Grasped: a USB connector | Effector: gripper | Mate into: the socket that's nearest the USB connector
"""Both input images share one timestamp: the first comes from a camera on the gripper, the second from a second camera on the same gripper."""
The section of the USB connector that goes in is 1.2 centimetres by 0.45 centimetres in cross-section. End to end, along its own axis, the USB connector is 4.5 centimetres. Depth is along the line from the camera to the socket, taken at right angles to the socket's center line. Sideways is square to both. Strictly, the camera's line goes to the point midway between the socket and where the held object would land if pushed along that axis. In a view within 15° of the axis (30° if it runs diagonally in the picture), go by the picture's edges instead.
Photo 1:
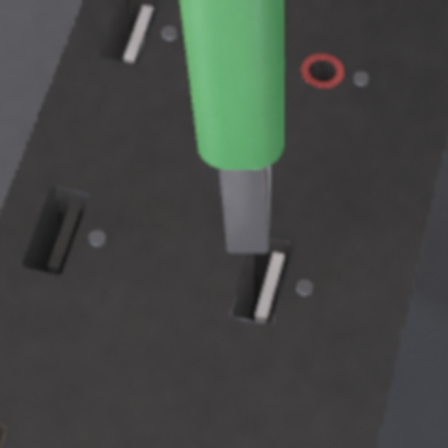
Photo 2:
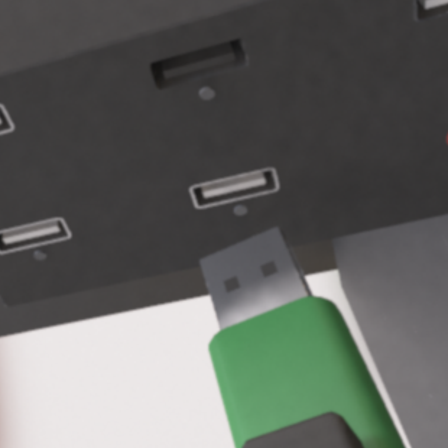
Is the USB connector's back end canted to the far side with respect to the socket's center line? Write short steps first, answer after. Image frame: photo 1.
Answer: Leading end at (249,210)
20 mm back along its center line: (236,24)
If it were straight, that would be at (249,35)
The difference has a component of 11.5 px to the far side
At about 8.87 px/mm, that's 11.5 / 8.87 = 1.3 mm
Its back end leans asin(1.3 / 20) = 4° that way, so its leading end points to the near side
Answer: yes
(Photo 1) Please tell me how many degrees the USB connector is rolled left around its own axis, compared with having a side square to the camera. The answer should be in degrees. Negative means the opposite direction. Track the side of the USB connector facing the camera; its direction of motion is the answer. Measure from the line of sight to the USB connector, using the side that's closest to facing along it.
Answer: 4
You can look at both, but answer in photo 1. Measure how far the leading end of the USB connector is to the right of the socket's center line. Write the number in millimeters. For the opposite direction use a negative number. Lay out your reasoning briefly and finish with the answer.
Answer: Leading end at (249,210), socket at (263,278)
Gap along the axis ≈ 11.9 mm
Pushed straight in, it lands at (248,285)
Its miss has a component of 14.2 px left
Scale that way ≈ 8.11 px/mm
Offset = 14.2 / 8.11 = 1.8 mm
Answer: -1.8
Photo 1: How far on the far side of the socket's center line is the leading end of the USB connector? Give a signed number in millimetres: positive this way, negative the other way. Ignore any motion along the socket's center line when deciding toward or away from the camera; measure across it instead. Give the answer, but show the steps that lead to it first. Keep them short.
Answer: Photo 1: leading end at (249,210), socket at (263,278)
Photo 2: leading end at (244,251), socket at (234,188)
Let g be the gap along the axis, d the offset away from photo 1's camera, and s the offset to the right in photo 1
s ≈ -1.7 mm
In photo 1 it looks 6.7 mm out along the axis: 0.63 g + 0.78 d + 0.01 s = 6.7
In photo 2 it looks 8.4 mm out along the axis: 0.78 g - 0.13 d + 0.61 s = 8.4
Solving: g = 11.9 mm, d = -1.0 mm
Answer: -1.0
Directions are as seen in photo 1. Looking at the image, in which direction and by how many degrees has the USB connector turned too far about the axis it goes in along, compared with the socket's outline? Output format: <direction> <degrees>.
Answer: counterclockwise 13
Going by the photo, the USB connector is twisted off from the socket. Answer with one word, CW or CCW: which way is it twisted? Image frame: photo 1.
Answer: CCW
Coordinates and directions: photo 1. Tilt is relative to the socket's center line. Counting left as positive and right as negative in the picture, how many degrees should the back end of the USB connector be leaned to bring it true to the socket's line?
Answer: -3°
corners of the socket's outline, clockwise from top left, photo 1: (255,233), (293,242), (270,325), (231,315)
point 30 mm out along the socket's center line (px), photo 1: (269,48)
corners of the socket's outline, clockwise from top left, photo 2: (191,187), (272,168), (277,189), (198,207)
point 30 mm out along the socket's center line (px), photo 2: (298,387)
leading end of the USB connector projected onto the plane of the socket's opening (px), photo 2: (223,184)
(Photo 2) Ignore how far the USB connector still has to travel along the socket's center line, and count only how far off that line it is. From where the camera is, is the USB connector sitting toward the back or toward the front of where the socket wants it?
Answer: front
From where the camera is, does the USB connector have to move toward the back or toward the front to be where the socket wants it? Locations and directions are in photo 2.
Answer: back
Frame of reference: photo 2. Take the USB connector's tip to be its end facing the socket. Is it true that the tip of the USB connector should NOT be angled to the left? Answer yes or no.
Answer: yes
